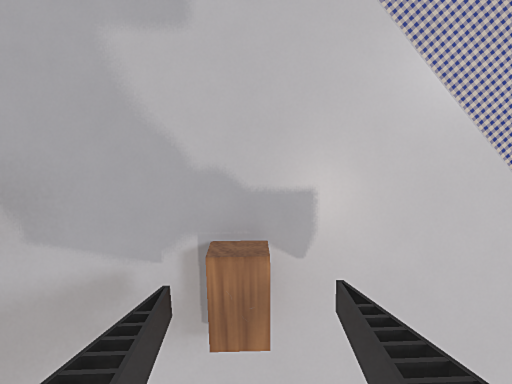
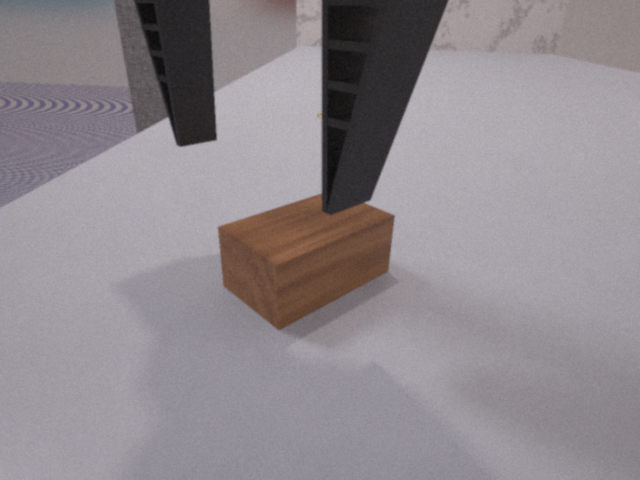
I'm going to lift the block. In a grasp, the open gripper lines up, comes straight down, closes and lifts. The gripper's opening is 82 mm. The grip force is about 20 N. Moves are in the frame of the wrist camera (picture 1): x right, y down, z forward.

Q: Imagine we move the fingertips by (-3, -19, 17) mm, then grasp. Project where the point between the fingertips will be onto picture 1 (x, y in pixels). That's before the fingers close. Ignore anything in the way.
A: (248, 253)

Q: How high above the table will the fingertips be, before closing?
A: 29 mm

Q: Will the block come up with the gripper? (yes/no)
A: no
